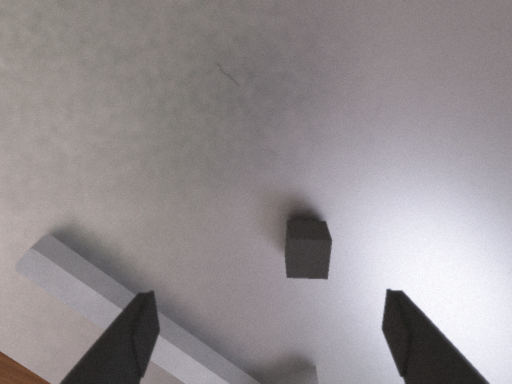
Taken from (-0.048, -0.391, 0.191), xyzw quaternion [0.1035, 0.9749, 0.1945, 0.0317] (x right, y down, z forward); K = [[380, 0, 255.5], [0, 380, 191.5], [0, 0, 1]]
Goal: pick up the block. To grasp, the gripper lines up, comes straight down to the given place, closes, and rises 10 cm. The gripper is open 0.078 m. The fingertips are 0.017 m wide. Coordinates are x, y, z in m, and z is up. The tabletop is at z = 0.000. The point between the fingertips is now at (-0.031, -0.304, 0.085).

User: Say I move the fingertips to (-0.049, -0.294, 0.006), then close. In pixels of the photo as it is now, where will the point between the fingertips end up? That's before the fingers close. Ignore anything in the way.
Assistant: (303, 221)

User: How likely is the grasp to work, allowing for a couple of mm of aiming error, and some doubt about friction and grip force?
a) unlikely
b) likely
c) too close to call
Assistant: b
